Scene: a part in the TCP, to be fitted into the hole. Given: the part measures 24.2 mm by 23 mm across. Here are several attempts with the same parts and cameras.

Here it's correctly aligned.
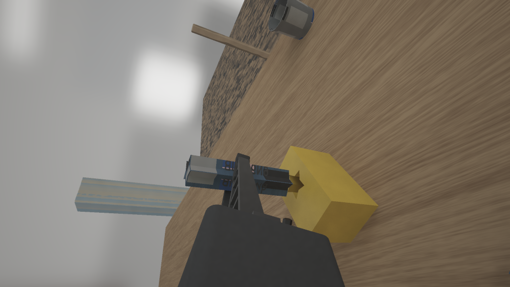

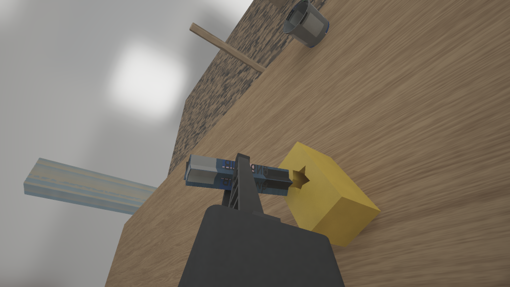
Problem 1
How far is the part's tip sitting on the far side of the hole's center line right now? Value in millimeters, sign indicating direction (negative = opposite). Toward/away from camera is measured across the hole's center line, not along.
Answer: 7.5

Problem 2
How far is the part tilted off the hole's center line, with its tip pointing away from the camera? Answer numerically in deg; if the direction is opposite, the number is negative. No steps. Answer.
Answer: -5

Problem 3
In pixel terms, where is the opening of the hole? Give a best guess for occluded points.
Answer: [298, 179]

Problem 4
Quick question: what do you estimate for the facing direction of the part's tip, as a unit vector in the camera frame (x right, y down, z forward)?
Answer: [0.90, 0.18, 0.41]

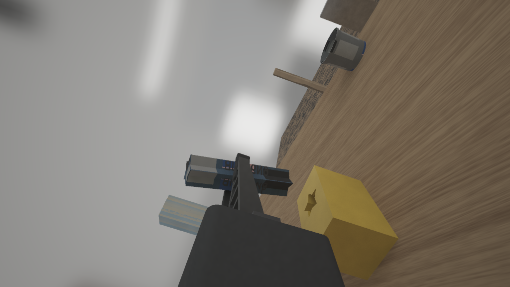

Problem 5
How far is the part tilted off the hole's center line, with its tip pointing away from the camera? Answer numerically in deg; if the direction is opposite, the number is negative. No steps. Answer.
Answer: 19

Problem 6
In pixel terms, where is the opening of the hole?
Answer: [310, 202]

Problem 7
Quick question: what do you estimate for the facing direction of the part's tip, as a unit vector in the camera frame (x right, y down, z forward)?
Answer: [0.90, 0.18, 0.41]

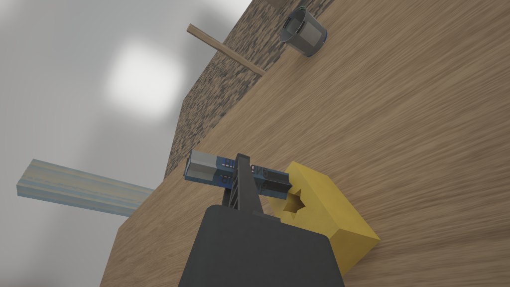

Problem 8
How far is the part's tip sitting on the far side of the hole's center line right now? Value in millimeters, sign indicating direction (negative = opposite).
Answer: 14.8

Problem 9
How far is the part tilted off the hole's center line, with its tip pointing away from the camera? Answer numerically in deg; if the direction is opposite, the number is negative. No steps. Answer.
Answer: -9

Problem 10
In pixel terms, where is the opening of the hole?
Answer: [293, 203]

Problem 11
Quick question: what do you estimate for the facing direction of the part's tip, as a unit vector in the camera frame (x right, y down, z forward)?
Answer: [0.89, 0.26, 0.37]

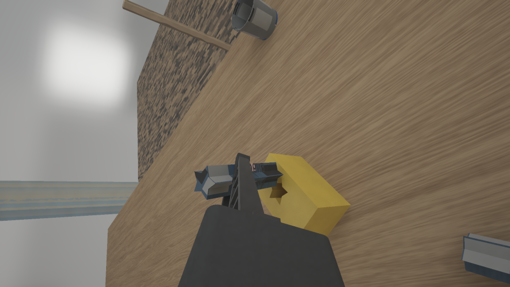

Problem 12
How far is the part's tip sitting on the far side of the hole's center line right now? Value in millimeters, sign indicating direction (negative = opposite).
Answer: 2.0

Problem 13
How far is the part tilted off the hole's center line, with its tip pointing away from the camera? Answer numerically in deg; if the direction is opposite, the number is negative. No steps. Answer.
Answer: 14

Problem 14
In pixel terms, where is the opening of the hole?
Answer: [277, 190]

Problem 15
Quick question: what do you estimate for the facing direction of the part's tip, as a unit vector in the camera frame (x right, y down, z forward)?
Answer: [0.61, 0.04, 0.79]
